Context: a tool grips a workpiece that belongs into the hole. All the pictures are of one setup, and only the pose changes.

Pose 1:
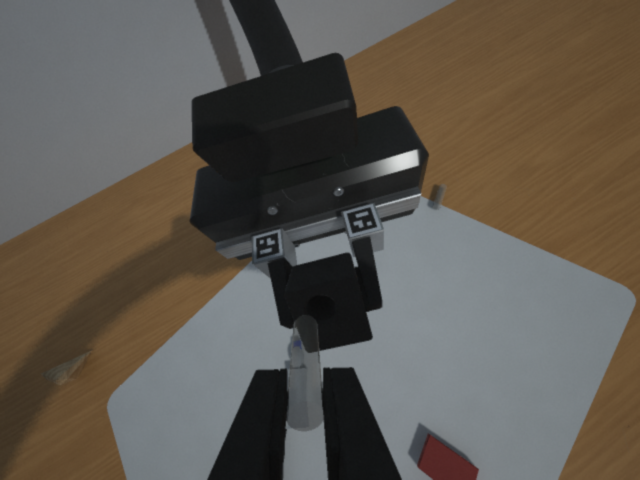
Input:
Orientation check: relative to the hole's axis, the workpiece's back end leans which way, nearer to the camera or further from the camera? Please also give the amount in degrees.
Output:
Nearer, 5.4 deg
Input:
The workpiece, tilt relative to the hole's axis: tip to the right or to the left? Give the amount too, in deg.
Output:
Left, 4.1 deg
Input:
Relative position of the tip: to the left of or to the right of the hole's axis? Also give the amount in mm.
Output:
Left, 5.7 mm
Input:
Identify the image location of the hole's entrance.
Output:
(321, 309)
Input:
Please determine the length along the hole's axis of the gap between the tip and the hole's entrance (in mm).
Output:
9.4 mm

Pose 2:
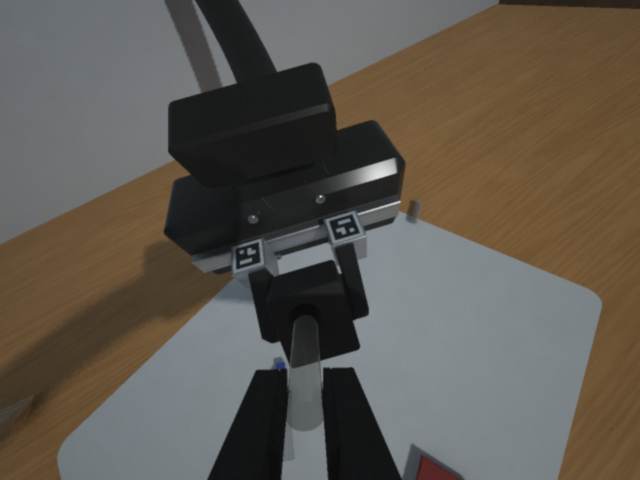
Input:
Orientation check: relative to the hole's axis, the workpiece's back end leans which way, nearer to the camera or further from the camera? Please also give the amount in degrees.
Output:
0.0 deg
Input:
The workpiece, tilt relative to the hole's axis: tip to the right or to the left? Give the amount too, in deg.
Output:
0.0 deg
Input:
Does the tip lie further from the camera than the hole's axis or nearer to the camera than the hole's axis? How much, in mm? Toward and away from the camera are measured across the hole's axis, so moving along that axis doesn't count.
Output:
0.0 mm
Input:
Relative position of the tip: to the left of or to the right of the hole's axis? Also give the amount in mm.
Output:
0.0 mm
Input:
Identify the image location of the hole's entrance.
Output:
(305, 318)
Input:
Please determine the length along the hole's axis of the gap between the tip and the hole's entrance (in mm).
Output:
3.9 mm

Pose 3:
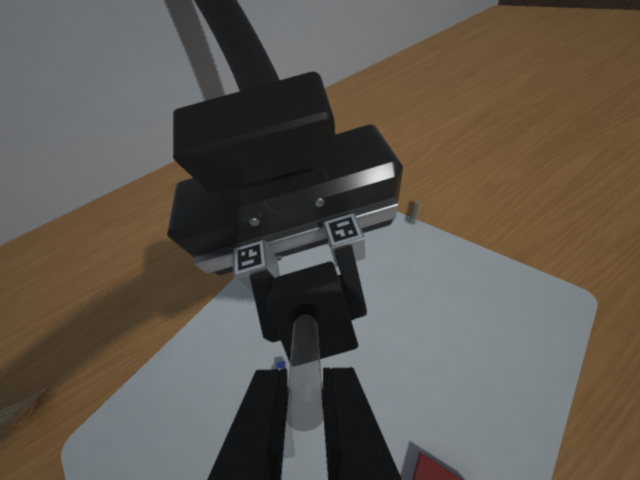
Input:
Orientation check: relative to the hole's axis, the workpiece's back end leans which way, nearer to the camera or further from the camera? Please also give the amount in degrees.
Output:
0.0 deg
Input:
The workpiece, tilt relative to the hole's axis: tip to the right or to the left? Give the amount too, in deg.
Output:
0.0 deg
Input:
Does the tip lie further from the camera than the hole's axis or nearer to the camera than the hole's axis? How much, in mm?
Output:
Nearer, 1.8 mm
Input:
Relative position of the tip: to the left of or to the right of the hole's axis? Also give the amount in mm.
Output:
Right, 0.1 mm
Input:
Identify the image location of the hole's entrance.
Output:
(305, 318)
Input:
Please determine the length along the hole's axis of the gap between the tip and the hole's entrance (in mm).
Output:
6.7 mm

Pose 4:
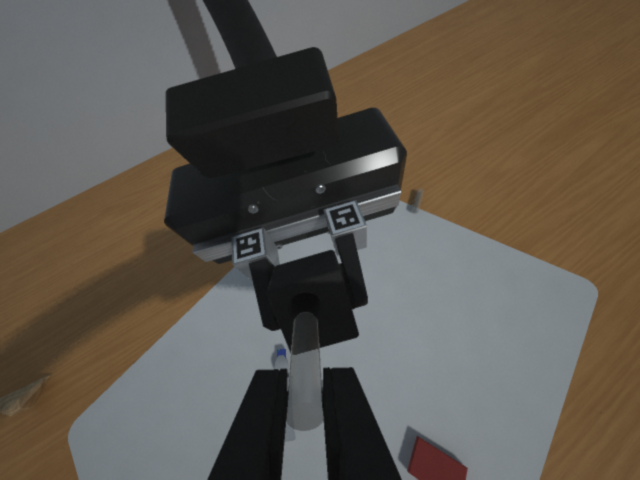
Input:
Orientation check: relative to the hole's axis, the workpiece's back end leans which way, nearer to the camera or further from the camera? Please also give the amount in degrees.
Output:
Further, 0.1 deg
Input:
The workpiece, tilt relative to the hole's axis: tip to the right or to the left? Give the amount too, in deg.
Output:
Right, 0.2 deg
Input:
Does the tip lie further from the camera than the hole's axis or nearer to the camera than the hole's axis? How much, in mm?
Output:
Further, 1.6 mm
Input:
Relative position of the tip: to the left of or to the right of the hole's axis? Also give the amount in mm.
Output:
0.0 mm
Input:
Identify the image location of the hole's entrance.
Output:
(305, 307)
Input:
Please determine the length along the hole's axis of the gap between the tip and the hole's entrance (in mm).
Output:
6.6 mm

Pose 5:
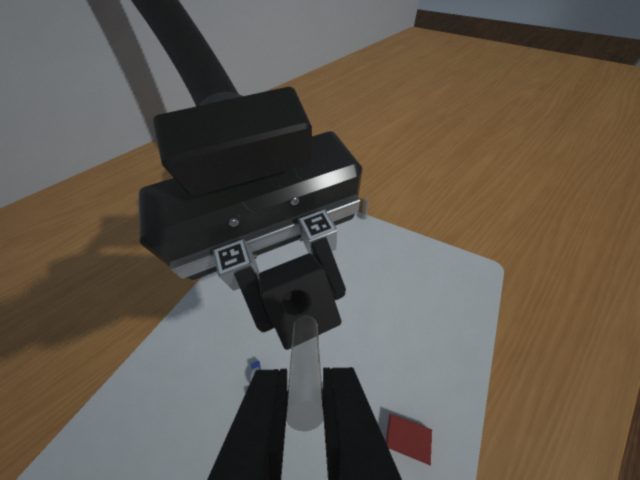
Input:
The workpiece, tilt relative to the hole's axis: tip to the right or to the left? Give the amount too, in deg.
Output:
Right, 12.6 deg
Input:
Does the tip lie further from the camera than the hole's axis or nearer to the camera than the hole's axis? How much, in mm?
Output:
Nearer, 2.0 mm
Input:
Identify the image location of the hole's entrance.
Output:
(296, 303)
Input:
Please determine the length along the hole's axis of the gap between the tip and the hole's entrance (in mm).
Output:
19.7 mm

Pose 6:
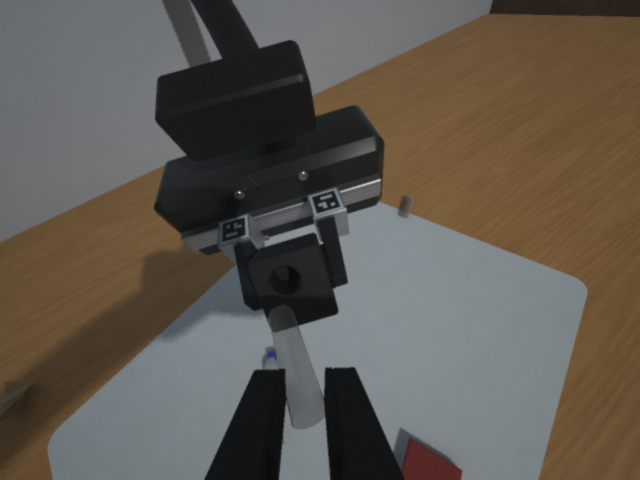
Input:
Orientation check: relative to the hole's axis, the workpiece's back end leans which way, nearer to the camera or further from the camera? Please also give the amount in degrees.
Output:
Further, 9.2 deg
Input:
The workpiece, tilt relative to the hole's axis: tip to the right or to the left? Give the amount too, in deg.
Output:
Left, 19.1 deg
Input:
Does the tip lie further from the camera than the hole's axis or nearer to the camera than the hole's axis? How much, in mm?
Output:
Further, 6.7 mm
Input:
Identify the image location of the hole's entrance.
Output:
(285, 281)
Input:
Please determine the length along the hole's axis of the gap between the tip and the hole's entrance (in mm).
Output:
13.3 mm

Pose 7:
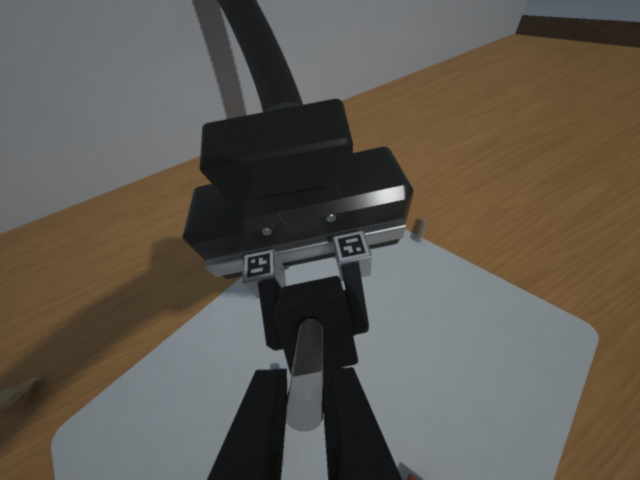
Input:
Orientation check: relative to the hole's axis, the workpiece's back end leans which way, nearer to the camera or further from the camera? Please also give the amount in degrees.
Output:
Nearer, 1.7 deg
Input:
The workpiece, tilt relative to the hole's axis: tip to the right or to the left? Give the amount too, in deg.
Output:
Right, 2.2 deg
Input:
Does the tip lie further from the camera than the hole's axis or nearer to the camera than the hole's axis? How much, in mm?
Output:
Nearer, 6.5 mm
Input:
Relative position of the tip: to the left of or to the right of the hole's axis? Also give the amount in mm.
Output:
Right, 0.8 mm
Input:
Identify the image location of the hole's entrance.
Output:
(309, 330)
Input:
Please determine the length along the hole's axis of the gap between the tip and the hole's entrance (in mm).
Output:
8.5 mm
